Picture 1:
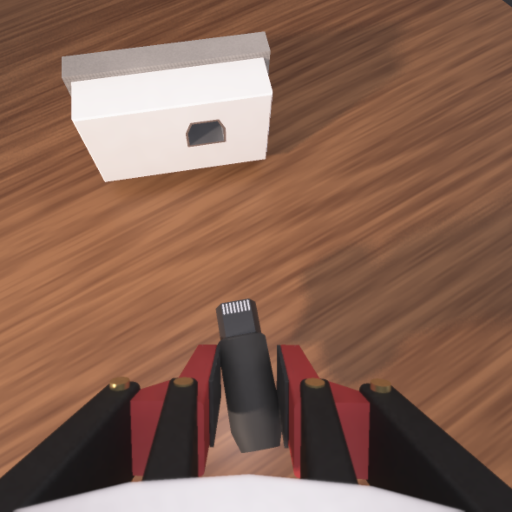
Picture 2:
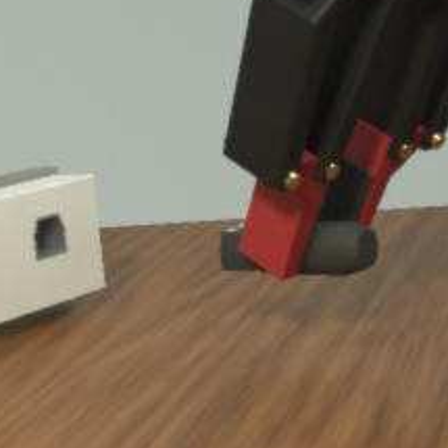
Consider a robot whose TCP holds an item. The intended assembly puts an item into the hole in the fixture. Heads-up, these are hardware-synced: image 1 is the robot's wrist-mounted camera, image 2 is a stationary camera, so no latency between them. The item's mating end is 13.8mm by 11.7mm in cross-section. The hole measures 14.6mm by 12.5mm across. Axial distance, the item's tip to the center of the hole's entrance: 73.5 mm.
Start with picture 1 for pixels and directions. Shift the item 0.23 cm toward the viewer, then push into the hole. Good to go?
Yes. It's already straight, so go ahead.
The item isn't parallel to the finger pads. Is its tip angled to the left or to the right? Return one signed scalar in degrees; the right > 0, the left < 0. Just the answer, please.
-10
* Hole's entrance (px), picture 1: (205, 133)
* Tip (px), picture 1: (235, 305)
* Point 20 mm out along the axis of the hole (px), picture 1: (212, 173)
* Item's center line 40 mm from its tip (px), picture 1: (257, 430)
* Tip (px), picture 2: (232, 246)
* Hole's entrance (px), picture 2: (49, 236)
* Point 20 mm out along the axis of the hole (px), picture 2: (95, 236)
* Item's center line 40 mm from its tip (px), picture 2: (351, 248)
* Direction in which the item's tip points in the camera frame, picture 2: [-0.69, -0.06, 0.72]
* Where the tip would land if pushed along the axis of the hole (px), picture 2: (50, 242)
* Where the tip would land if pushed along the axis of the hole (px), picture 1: (206, 136)
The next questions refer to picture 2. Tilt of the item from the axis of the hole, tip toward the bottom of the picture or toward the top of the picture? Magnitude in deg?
0°
